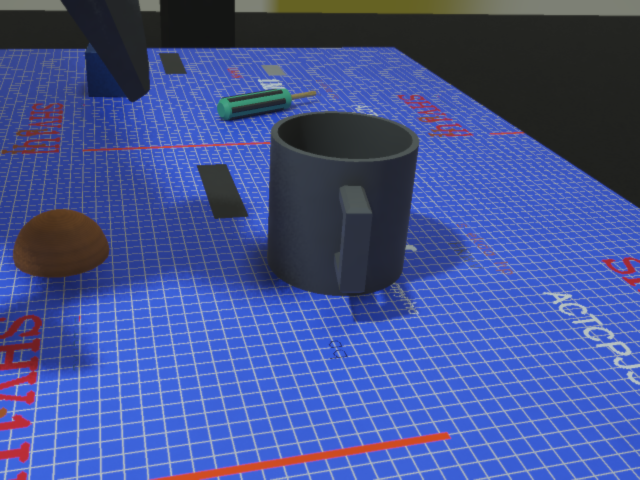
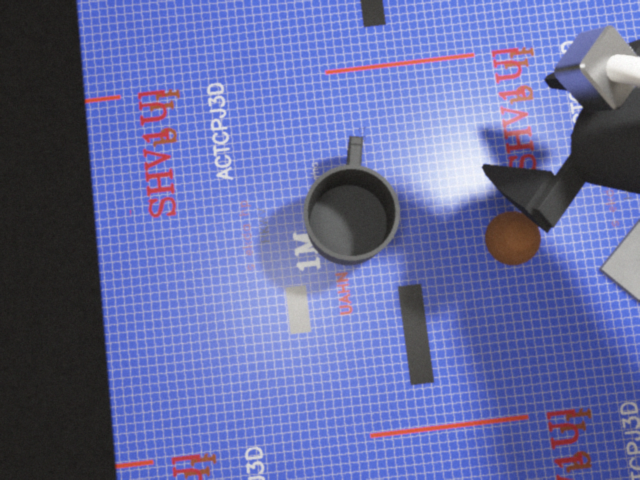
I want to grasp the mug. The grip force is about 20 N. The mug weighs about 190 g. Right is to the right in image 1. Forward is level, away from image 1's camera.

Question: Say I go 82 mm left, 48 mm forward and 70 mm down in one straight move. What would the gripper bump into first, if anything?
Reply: Nothing
